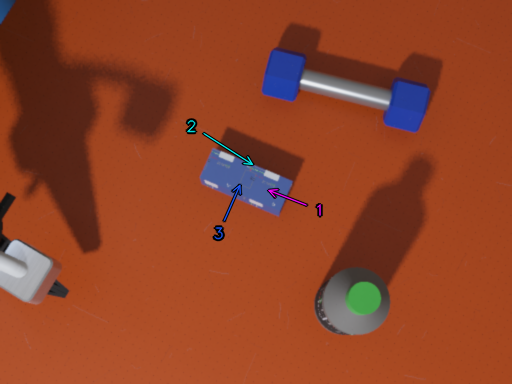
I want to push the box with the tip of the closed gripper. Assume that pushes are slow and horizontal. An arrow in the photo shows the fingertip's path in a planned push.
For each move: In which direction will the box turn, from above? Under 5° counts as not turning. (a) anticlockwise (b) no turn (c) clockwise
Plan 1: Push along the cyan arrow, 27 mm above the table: b
